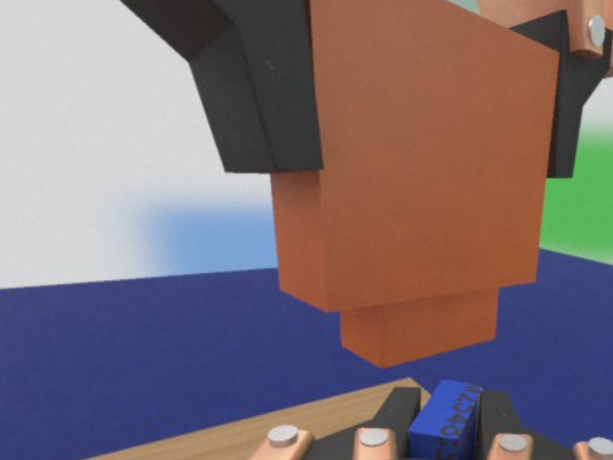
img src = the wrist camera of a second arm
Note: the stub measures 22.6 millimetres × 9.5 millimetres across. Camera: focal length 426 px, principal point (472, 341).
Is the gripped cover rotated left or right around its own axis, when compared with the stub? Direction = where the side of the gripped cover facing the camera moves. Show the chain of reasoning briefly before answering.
Across its leading end, its midline runs from (359, 357) to (472, 330)
Matched to the stub, that would run from (395, 367) to (442, 323)
So it's rolled about 34° left
Answer: left

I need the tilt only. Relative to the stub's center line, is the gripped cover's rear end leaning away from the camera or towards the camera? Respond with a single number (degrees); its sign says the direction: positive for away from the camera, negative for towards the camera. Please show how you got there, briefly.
Leading end at (422, 342)
50 mm back along its center line: (428, 36)
If it were straight, that would be at (426, 34)
The difference has a component of 2.5 px away from the camera
At about 2.13 px/mm, that's 2.5 / 2.13 = 1.2 mm
Its rear end leans asin(1.2 / 50) = 1° that way, so its leading end points towards the camera
Answer: 1

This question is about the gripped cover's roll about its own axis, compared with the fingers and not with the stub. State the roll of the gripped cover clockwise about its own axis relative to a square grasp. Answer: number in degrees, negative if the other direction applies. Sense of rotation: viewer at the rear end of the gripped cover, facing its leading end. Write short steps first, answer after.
Across its leading end, its midline runs from (359, 357) to (472, 330)
Square in the fingers, that would run from (359, 357) to (472, 330)
So it's rolled about 0°
Answer: 0
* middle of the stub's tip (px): (449, 405)
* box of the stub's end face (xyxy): [407, 379, 483, 439]
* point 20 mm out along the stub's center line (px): (452, 309)
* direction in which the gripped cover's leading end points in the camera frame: [-0.06, 0.95, 0.32]
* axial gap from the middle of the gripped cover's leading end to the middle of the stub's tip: 13.0 mm
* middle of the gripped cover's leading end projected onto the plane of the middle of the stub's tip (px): (421, 402)
